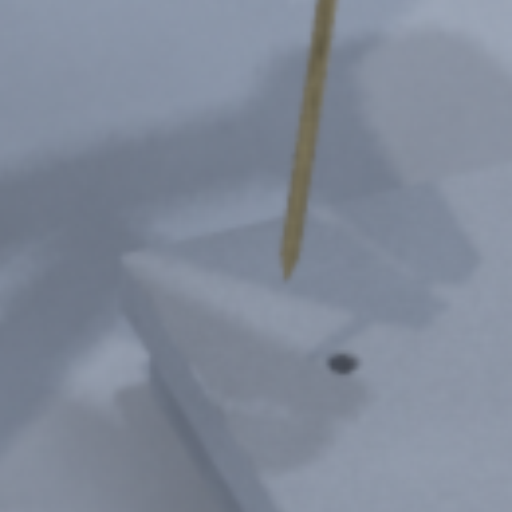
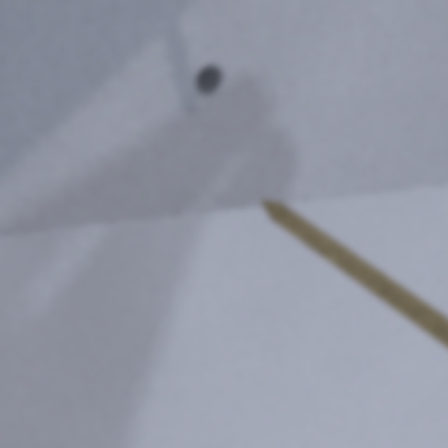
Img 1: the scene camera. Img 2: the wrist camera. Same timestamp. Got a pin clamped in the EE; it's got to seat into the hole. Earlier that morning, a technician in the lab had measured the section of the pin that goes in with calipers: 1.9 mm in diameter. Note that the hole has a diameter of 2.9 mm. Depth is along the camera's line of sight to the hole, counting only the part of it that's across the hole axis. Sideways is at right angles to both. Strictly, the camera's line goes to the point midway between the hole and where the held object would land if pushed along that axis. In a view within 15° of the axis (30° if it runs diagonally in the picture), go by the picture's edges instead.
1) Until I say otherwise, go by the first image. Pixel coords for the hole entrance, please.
x=342, y=361
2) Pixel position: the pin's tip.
x=286, y=280
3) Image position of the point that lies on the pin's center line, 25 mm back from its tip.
x=320, y=46
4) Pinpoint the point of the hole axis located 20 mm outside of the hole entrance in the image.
x=350, y=199
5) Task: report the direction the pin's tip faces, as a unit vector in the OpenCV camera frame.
[-0.11, 0.89, 0.44]
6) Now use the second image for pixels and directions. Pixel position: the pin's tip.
x=262, y=201
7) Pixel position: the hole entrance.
x=210, y=81
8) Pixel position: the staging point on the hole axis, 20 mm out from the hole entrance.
x=337, y=182
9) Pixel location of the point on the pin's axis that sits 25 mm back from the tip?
x=426, y=317
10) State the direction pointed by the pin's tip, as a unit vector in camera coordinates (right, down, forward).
[-0.55, -0.47, 0.69]
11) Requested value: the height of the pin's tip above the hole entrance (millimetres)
11.6 mm
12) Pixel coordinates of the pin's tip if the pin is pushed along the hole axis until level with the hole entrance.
x=195, y=143
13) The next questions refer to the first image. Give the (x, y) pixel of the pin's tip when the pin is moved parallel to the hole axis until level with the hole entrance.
x=282, y=373
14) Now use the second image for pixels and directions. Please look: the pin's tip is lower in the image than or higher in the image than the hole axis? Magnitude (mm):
Lower, 5.4 mm
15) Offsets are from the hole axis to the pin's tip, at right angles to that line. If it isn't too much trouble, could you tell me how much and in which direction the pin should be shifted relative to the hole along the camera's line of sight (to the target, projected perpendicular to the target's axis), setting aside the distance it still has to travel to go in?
3.1 mm toward the camera
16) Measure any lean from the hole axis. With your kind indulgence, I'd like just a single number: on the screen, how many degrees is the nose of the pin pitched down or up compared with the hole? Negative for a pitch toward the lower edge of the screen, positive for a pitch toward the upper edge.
-4°
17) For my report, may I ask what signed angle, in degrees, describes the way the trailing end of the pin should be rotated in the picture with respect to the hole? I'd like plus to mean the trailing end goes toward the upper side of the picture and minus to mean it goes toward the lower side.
-4°
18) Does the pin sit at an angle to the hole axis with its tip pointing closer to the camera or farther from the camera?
Farther
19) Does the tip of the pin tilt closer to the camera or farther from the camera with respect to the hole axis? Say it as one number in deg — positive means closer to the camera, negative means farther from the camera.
-10
